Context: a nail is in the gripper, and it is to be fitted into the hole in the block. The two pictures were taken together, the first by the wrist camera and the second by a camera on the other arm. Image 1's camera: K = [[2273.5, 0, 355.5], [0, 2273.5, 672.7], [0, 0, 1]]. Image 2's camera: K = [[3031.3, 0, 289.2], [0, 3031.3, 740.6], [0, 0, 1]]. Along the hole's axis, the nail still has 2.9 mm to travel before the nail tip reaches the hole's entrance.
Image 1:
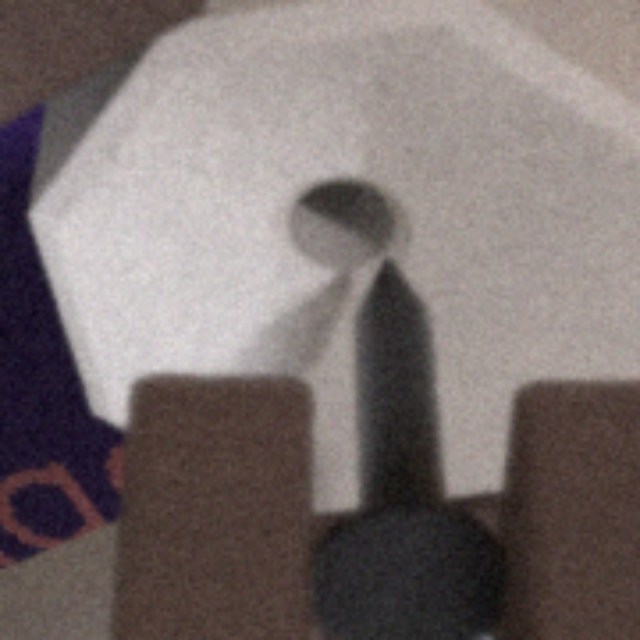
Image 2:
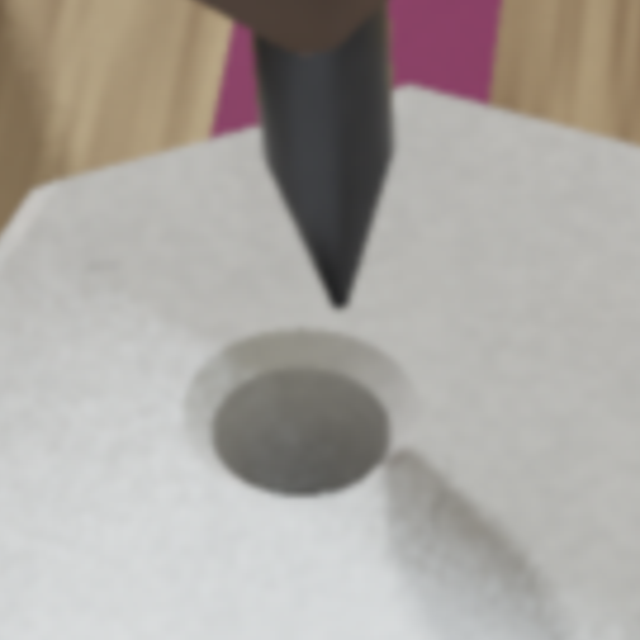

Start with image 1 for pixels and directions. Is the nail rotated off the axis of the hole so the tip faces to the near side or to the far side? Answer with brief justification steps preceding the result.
If it were straight, the nail would be seen about 37° from end-on
It's seen about 31° from end-on
Its back end leans 37 - 31 = 6° to the near side, so its tip points to the far side
=> far side
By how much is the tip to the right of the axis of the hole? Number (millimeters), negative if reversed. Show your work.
Tip at (388, 263), hole at (341, 236)
Gap along the axis ≈ 2.9 mm
Pushed straight in, it lands at (388, 233)
Its miss has a component of 46.9 px right
Scale that way ≈ 16.39 px/mm
Offset = 46.9 / 16.39 = 2.9 mm
=> +2.9
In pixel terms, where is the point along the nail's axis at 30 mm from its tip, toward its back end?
(407, 578)
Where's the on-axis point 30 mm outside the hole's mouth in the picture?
(340, 580)
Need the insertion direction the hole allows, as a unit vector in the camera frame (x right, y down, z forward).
[0.00, -0.73, 0.68]
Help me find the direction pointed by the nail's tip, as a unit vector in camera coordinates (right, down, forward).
[-0.02, -0.66, 0.75]
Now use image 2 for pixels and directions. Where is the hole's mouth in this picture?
(301, 411)
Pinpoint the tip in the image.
(340, 303)
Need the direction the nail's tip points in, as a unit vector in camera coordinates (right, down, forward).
[0.07, 0.67, 0.74]
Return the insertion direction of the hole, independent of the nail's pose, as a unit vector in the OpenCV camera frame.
[0.00, 0.62, 0.78]
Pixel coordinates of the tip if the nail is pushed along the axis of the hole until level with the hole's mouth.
(339, 362)
